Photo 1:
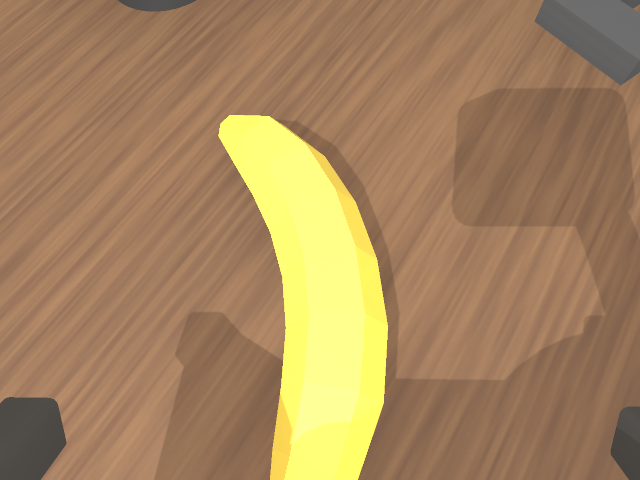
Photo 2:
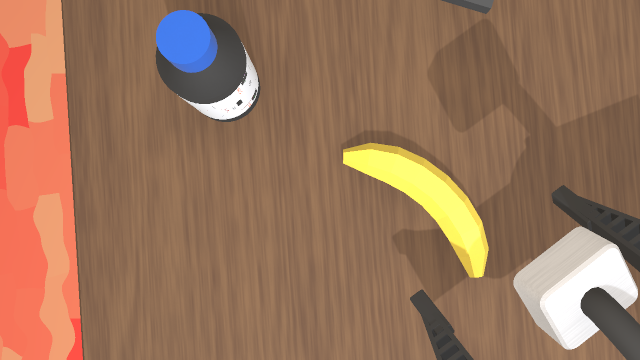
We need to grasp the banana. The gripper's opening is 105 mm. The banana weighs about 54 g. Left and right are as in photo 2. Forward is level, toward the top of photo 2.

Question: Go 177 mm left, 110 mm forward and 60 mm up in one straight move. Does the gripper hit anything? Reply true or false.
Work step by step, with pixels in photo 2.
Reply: Path of the gripper's tip: (488, 245) to (204, 57)
Height above the table: 47 mm to 107 mm
Nothing is in the way.
Answer: false
